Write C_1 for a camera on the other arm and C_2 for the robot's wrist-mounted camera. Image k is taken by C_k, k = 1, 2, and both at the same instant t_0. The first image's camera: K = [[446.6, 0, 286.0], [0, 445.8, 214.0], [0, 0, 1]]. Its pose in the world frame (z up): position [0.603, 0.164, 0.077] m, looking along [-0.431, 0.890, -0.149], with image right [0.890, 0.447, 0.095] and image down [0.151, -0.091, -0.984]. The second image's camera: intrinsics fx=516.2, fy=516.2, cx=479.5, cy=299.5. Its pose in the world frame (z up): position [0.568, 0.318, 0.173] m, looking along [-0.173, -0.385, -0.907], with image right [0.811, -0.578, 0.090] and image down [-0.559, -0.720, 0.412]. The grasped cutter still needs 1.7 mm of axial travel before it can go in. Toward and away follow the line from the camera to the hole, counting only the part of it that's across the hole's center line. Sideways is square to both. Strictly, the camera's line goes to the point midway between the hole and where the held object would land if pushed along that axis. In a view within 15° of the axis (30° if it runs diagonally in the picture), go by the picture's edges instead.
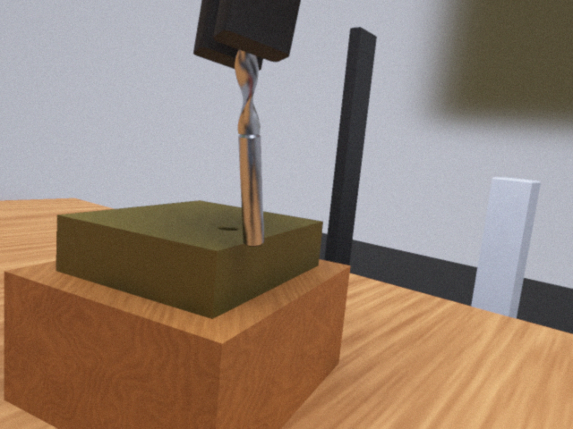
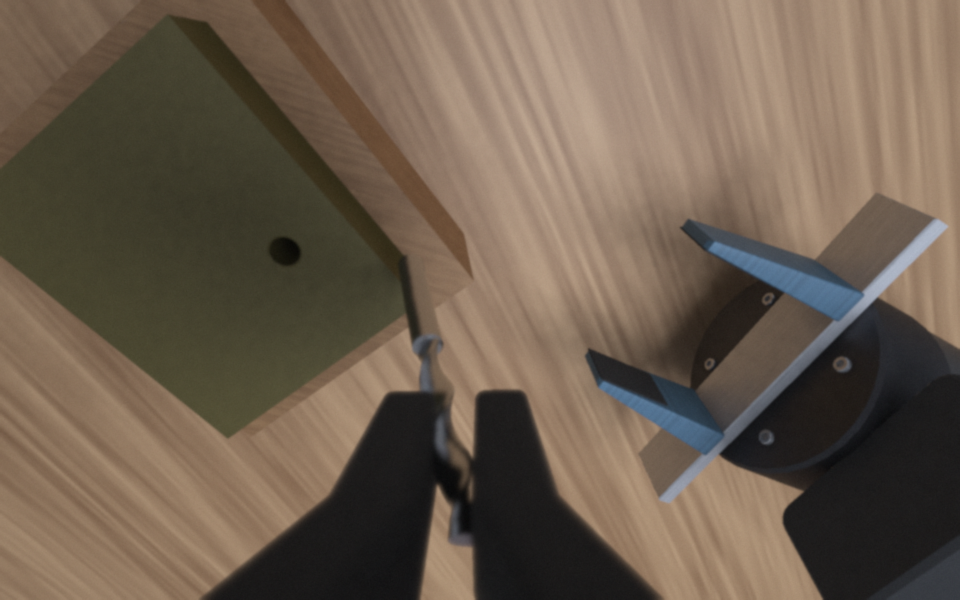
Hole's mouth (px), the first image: (228, 228)
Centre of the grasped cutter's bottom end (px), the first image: (253, 243)
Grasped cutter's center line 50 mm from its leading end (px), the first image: (247, 77)
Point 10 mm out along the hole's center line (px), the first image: (230, 202)
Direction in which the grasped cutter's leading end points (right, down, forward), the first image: [0.01, 0.94, 0.34]
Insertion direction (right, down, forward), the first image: [-0.09, 0.98, 0.15]
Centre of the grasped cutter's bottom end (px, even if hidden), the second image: (410, 263)
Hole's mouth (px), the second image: (284, 252)
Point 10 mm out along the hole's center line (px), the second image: (273, 266)
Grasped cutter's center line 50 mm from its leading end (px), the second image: (439, 403)
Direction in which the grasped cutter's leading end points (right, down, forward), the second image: [-0.21, -0.57, 0.80]
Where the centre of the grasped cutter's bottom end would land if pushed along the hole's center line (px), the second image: (410, 261)
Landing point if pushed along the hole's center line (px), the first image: (253, 248)

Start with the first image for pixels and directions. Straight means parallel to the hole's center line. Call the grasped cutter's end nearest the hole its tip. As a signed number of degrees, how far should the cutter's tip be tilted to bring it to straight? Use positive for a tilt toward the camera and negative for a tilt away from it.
+11°

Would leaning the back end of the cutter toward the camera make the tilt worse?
Yes

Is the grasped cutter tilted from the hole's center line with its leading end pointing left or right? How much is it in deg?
Right, 7°

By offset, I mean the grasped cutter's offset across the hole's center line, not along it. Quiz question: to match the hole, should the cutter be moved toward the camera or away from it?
Away from it

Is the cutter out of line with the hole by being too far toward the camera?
Yes

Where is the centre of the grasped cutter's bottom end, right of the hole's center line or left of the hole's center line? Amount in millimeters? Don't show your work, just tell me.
Right, 9.1 mm
